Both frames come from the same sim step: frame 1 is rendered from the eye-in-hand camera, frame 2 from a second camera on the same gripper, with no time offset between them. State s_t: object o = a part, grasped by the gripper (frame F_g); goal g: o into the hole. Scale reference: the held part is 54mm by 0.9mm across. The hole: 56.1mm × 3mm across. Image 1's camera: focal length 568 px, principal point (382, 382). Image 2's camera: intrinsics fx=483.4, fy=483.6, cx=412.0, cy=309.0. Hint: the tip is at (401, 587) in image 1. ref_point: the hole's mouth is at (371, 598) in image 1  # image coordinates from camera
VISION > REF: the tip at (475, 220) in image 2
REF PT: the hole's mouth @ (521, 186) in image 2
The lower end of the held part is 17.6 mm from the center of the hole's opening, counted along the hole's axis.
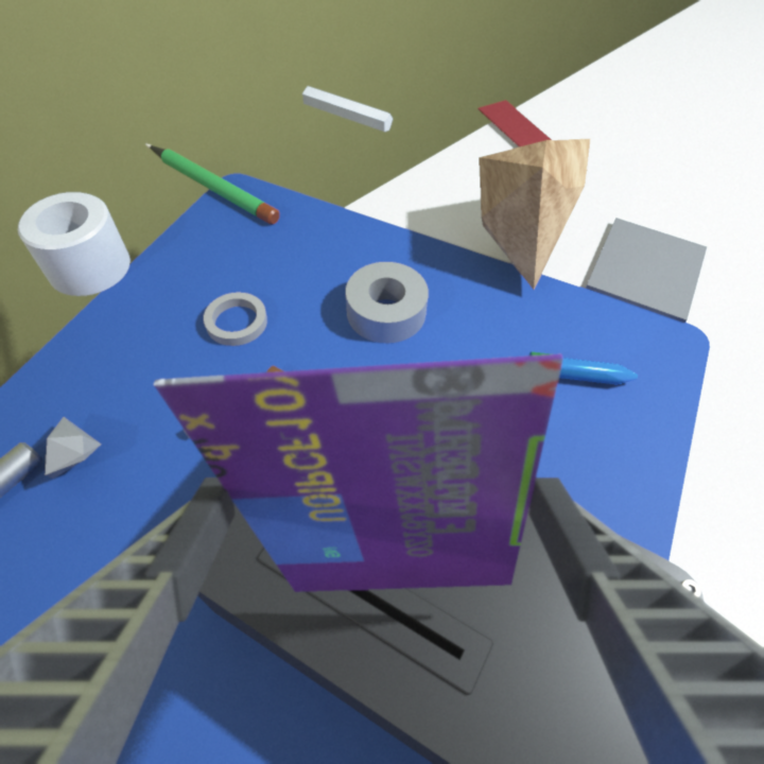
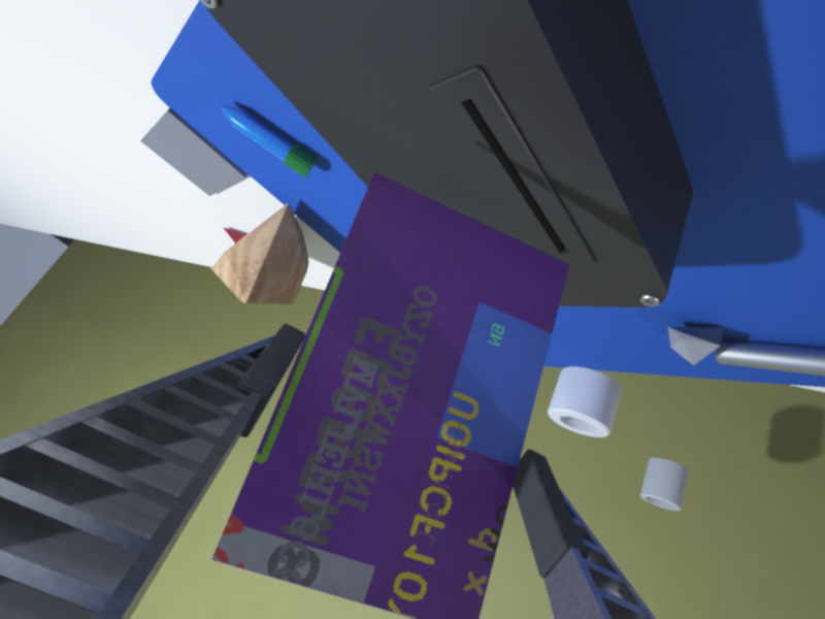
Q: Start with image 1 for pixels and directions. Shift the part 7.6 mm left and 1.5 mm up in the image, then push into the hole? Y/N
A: No. Tilt the part's back end 7 degrees right and 4 degrees down in the image, pivoting on its tip. Roll it 31 degrees clockwise, as seen from its back end. Then make that move, and guide it straight in.
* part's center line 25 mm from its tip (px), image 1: (392, 548)
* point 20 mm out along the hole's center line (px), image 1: (371, 578)
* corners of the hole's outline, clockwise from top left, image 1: (291, 542), (465, 649), (460, 660), (285, 551)
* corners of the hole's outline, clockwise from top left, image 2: (460, 102), (470, 98), (569, 252), (559, 253)
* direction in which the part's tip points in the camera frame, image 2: [0.32, -0.90, 0.29]
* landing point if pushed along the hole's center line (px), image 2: (500, 168)
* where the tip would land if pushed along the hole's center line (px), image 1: (398, 604)
